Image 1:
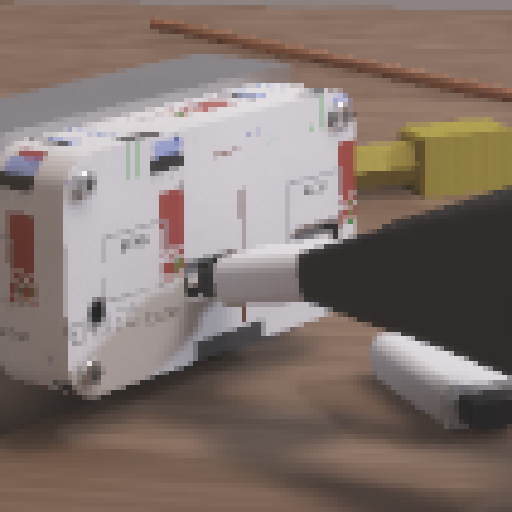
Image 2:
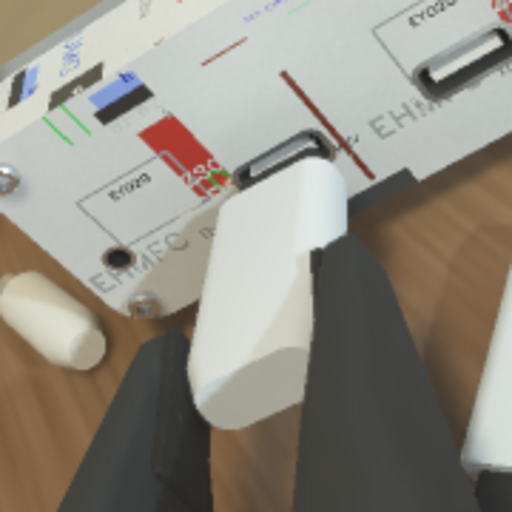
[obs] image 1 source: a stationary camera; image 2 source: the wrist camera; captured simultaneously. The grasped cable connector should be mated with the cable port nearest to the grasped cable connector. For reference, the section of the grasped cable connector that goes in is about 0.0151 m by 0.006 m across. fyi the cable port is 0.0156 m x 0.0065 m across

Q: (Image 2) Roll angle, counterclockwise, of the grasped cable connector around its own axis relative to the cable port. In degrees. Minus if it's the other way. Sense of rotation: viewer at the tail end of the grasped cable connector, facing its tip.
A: 0.0

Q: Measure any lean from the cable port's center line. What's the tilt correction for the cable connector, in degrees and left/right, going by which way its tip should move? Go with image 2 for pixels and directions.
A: 7.5° left

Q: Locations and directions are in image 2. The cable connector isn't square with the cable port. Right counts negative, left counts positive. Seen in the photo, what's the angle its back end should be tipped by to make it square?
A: -7.5°

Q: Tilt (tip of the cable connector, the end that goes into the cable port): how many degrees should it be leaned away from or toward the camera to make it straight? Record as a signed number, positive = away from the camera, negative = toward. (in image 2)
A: -9.7°

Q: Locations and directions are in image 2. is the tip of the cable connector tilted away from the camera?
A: yes
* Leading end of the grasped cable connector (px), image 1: [222, 277]
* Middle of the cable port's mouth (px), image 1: [211, 275]
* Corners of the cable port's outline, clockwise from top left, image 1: [186, 268], [235, 252], [235, 283], [186, 299]
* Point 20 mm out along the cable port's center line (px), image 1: [287, 290]
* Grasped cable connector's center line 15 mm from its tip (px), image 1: [276, 273]
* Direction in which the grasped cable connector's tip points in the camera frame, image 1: [-0.70, 0.08, 0.71]
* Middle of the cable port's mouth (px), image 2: [284, 165]
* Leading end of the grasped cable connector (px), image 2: [285, 177]
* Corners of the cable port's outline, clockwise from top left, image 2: [234, 175], [313, 130], [334, 155], [256, 198]
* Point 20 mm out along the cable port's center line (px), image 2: [295, 252]
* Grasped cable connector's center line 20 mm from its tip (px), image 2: [276, 250]
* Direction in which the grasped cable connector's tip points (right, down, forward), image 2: [0.08, -0.42, 0.91]
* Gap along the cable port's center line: 3 mm
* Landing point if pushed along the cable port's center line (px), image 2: [283, 164]
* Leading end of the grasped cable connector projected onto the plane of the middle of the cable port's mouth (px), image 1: [211, 274]
